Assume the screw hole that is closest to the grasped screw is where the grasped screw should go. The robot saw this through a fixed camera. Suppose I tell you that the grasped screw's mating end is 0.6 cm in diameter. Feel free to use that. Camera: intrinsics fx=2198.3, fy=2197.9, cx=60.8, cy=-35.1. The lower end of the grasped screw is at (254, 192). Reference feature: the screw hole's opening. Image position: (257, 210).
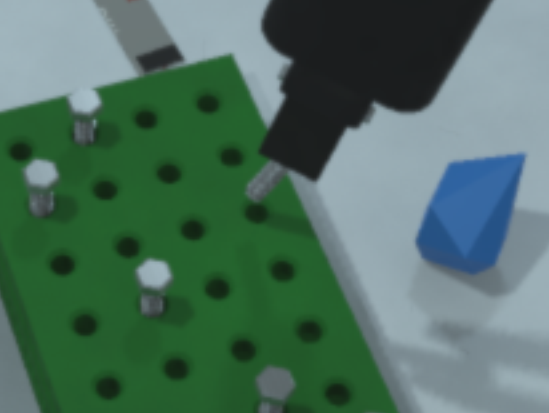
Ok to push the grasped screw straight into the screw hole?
Not yet. Swing the grasped screw's top 20° left and 5° away from the camera, pivoting on its lower end. Shift the grasped screw 1.3 mm right and 2.3 mm away from the camera. Then push it straight in.
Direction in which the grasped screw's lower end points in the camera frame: [-0.33, 0.51, 0.80]
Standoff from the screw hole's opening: 12.3 mm
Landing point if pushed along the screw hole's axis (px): (251, 216)
